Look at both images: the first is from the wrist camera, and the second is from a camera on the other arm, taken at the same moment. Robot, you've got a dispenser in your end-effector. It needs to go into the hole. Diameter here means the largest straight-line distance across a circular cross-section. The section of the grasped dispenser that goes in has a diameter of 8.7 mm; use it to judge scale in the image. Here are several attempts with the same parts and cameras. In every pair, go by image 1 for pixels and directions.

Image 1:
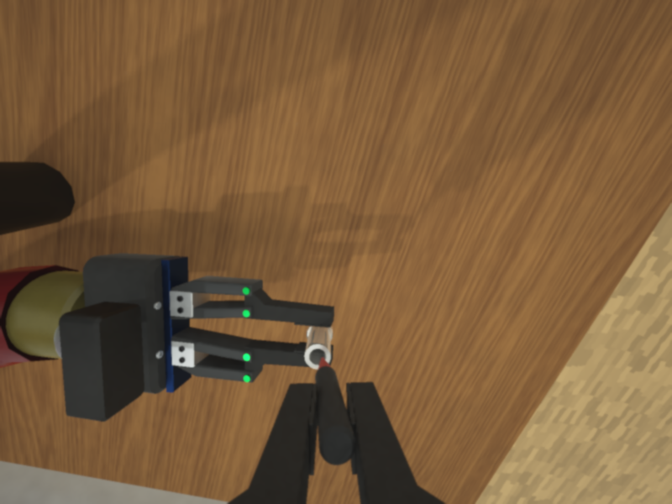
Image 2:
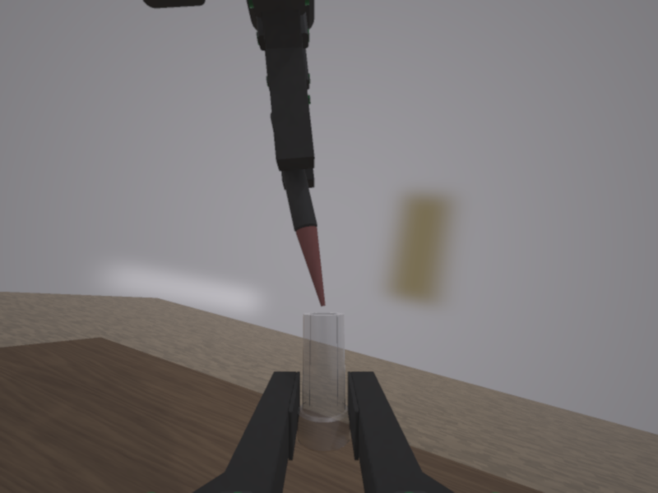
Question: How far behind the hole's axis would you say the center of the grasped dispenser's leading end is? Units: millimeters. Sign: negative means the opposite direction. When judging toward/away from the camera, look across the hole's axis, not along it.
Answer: -0.3
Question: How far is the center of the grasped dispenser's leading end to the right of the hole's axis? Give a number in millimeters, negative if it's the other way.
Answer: 2.9

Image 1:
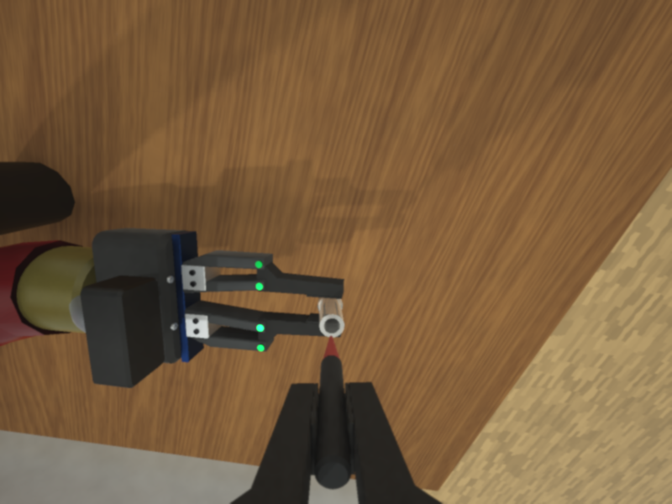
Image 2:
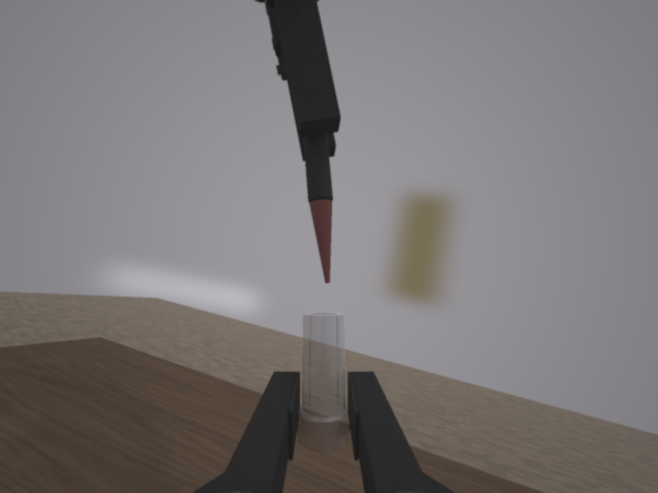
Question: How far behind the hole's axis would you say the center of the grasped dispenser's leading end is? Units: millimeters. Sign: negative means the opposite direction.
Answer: 1.3
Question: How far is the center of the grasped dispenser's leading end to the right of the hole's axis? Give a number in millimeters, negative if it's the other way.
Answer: -1.1

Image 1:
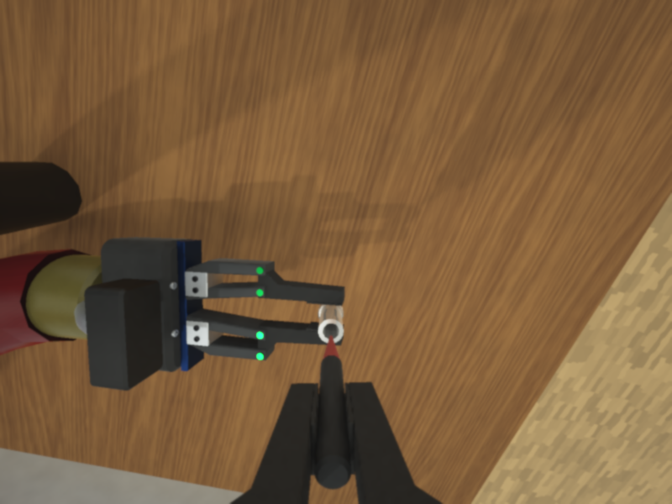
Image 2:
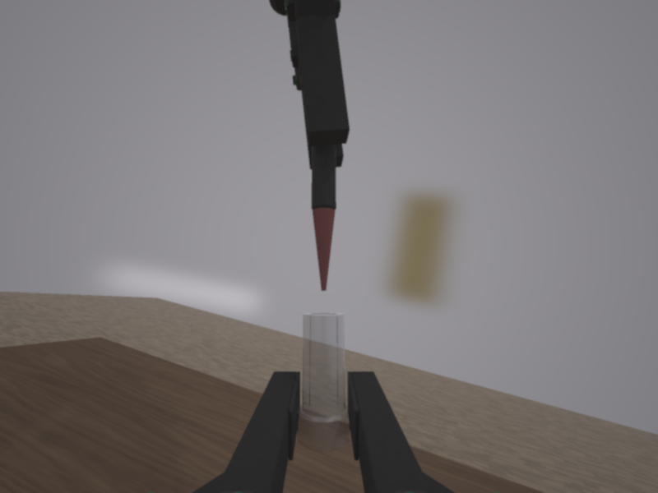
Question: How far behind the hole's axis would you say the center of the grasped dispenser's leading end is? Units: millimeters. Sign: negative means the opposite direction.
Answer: 0.0
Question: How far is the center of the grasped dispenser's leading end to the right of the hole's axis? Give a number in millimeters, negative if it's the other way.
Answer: 0.0

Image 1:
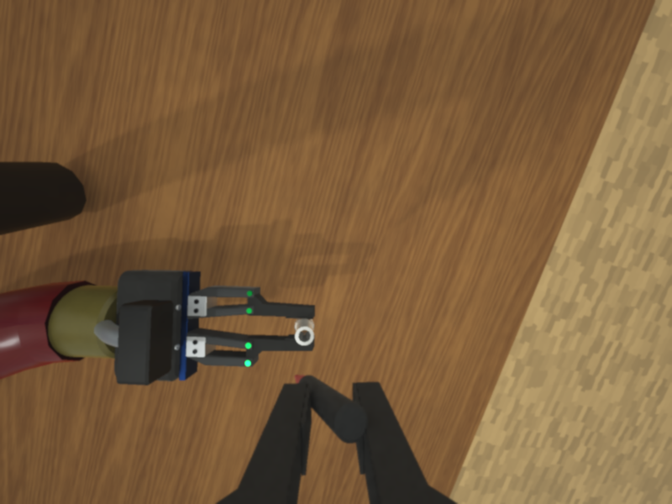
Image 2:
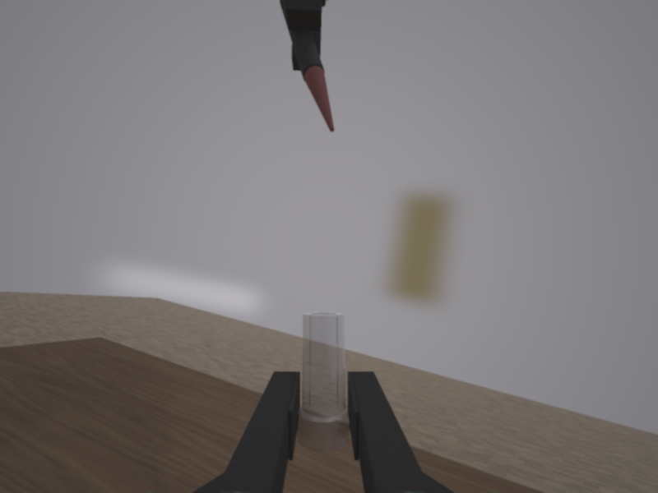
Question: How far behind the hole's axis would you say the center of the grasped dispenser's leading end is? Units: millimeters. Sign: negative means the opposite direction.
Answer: 3.2
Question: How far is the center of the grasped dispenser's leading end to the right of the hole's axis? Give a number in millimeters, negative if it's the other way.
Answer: -5.0
